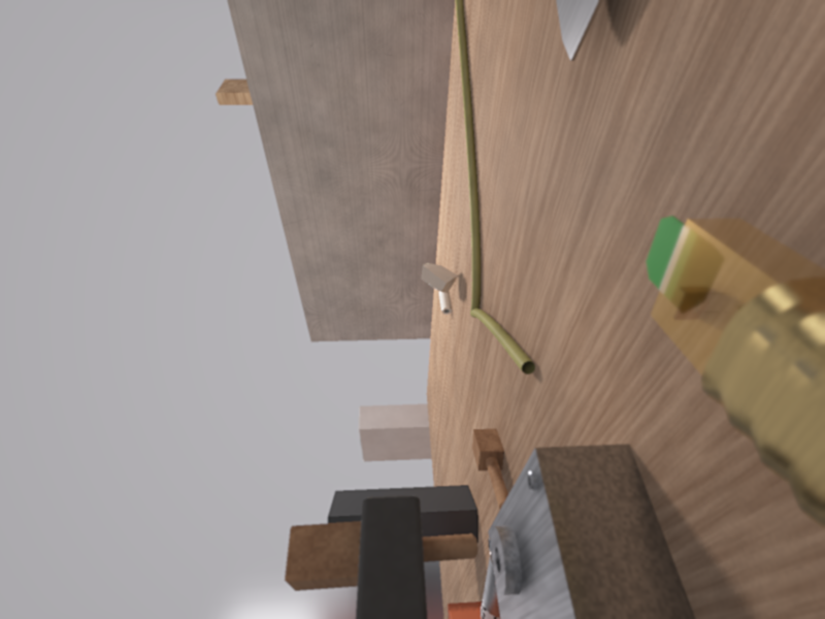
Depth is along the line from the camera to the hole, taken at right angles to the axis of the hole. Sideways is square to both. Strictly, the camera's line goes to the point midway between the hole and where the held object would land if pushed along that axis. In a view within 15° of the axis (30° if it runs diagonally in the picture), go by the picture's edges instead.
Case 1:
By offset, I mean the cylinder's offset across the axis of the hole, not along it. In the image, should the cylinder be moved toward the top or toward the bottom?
Bottom

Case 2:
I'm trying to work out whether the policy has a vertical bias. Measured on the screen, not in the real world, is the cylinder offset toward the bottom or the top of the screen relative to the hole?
Top

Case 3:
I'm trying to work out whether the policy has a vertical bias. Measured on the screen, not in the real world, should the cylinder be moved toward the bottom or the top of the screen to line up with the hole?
Bottom

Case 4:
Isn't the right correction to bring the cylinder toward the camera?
No
